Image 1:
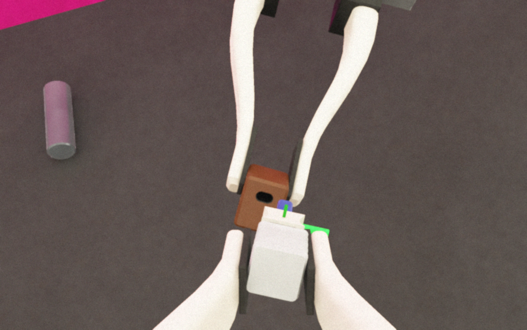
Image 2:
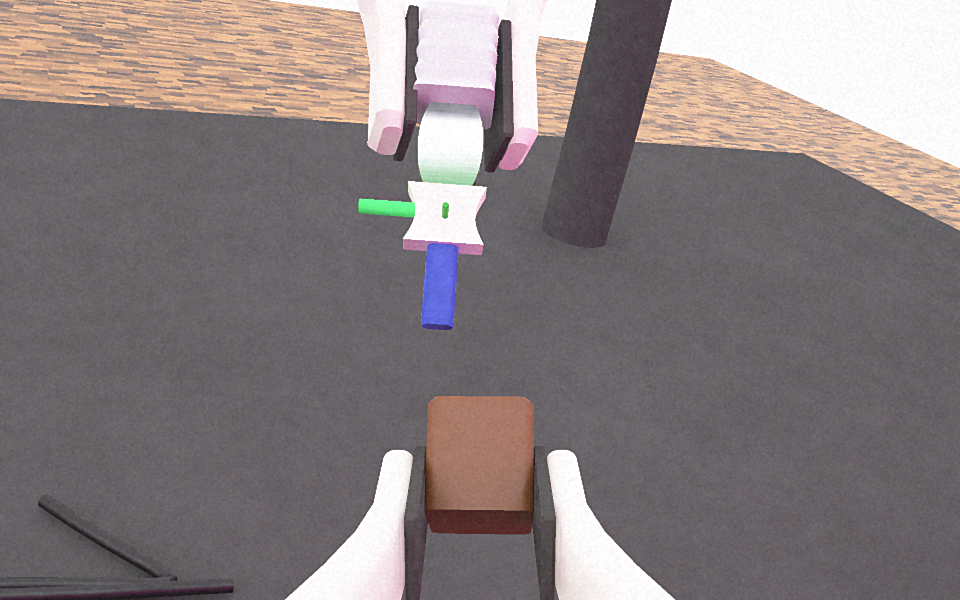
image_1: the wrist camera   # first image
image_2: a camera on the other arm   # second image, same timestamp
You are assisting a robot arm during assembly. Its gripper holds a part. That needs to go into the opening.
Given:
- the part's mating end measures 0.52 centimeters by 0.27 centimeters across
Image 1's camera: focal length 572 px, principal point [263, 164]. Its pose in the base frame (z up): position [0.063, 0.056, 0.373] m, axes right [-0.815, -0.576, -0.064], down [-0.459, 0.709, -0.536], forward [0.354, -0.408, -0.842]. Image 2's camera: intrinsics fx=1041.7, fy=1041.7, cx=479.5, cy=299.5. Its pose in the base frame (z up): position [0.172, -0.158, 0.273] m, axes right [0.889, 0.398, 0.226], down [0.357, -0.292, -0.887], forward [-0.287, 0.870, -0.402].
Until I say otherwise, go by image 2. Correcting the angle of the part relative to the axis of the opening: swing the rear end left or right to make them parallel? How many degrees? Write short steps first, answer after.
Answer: Leading end at [437, 326]
50 mm back along its center line: [456, 59]
If it were straight, that would be at [445, 63]
The difference has a component of 10.9 px right
At about 5.67 px/mm, that's 10.9 / 5.67 = 1.9 mm
Its rear end leans asin(1.9 / 50) = 2° that way, so its leading end points left
Answer: 2° left

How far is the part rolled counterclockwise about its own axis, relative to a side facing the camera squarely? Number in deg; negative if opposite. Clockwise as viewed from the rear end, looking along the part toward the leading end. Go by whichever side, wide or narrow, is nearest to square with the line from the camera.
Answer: -1

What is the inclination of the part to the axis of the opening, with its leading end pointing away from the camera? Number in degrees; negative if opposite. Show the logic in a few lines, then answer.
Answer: Leading end at [437, 326]
50 mm back along its center line: [456, 59]
If it were straight, that would be at [445, 63]
The difference has a component of 4.1 px closer to the camera
At about 3.35 px/mm, that's 4.1 / 3.35 = 1.2 mm
Its rear end leans asin(1.2 / 50) = 1° that way, so its leading end points farther from the camera
Answer: 1

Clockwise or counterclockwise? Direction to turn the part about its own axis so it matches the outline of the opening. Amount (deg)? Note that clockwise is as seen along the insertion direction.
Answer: 4° clockwise

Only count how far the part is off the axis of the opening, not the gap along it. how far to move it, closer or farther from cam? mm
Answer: farther, 3.5 mm
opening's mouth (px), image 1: [264, 197]
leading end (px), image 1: [285, 204]
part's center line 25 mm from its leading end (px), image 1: [281, 229]
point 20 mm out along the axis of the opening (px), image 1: [261, 217]
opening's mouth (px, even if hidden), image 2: [479, 406]
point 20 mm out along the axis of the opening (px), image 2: [481, 289]
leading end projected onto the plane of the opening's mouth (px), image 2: [434, 398]
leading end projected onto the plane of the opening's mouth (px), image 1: [285, 193]
